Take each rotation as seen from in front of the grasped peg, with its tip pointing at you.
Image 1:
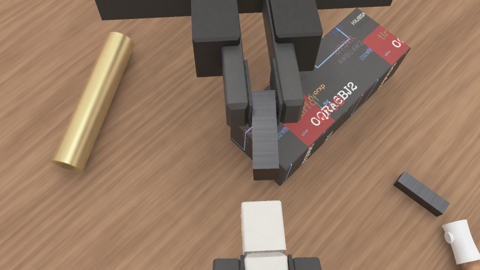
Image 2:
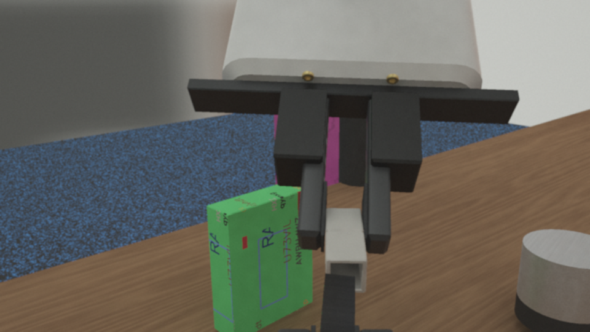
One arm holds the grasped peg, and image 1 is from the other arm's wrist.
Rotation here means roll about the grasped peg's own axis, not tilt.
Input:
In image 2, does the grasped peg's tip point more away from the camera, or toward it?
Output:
away
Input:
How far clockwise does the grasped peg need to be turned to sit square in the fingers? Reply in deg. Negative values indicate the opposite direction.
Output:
4
